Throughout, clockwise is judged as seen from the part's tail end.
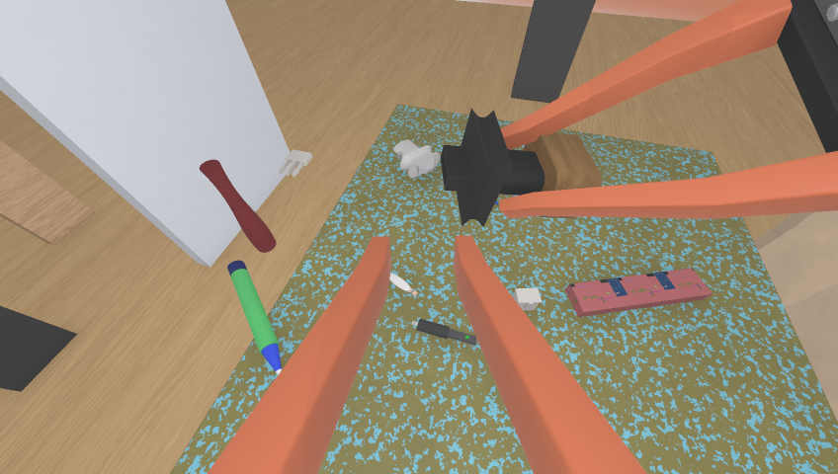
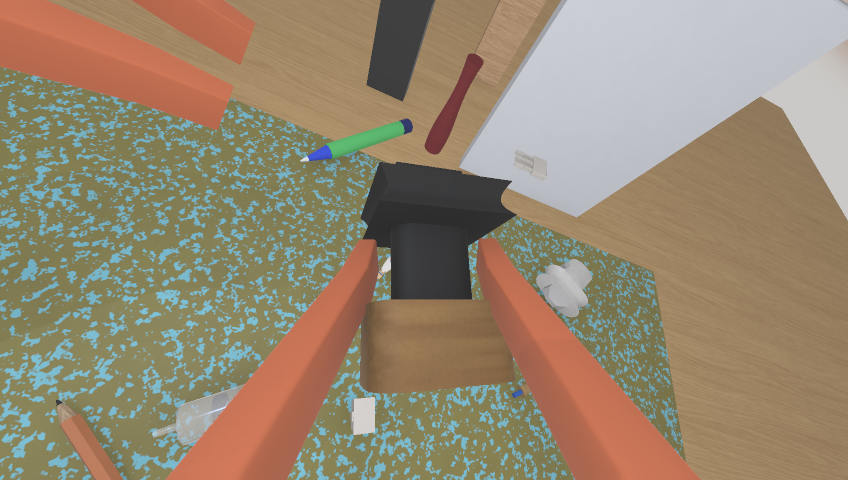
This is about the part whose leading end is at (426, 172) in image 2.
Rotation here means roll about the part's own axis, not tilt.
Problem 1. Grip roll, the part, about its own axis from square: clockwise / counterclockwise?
clockwise
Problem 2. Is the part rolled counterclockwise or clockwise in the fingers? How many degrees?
19 deg clockwise
